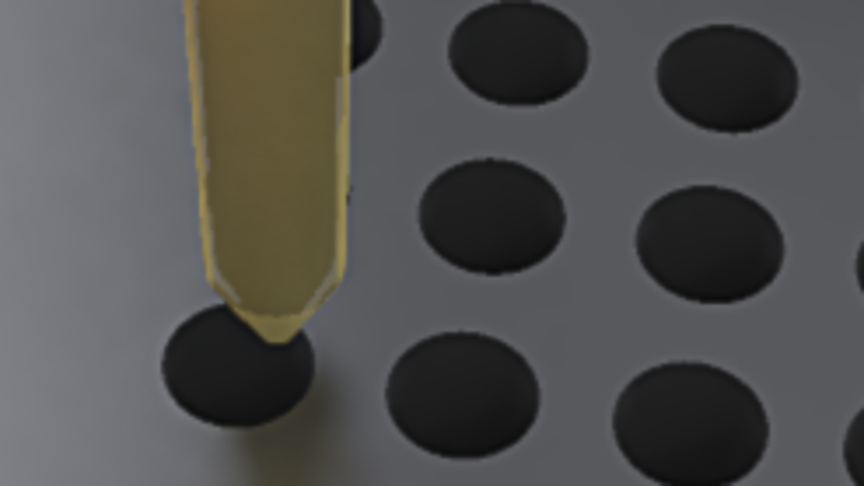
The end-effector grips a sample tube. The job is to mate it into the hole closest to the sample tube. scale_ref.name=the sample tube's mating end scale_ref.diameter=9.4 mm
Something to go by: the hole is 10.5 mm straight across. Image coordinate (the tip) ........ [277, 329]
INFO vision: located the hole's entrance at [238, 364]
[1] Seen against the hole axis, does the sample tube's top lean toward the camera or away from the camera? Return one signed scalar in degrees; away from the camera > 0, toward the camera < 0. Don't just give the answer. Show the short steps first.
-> If it were straight, the sample tube would be seen about 36° from end-on
It's seen about 34° from end-on
Its top leans 36 - 34 = 2° toward the camera, so its tip points away from the camera
=> -2

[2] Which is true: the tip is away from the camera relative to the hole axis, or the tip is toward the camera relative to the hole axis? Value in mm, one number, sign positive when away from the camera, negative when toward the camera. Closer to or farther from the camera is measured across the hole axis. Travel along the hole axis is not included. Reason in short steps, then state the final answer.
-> Tip at [277, 329], hole at [238, 364]
Gap along the axis ≈ 0.2 mm
Pushed straight in, it lands at [277, 330]
Its miss has a component of 32.0 px away from the camera
Scale that way ≈ 11.99 px/mm
Offset = 32.0 / 11.99 = 2.7 mm
=> 2.7

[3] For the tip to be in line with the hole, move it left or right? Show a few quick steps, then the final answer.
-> Tip at [277, 329], hole at [238, 364]
Gap along the axis ≈ 0.2 mm
Pushed straight in, it lands at [277, 330]
Its miss has a component of 40.6 px right
Scale that way ≈ 14.62 px/mm
Offset = 40.6 / 14.62 = 2.8 mm
=> Left

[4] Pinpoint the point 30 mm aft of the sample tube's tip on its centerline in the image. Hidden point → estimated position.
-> [267, 40]

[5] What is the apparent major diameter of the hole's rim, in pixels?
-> 154 px

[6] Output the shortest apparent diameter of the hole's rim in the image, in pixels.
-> 126 px

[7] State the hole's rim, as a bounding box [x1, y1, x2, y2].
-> [161, 301, 315, 428]

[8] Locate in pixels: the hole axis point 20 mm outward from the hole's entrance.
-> [227, 176]

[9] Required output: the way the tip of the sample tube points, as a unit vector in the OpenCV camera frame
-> [0.00, 0.47, 0.88]

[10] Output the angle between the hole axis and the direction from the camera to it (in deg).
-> 35°

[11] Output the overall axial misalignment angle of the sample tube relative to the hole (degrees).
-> 2°
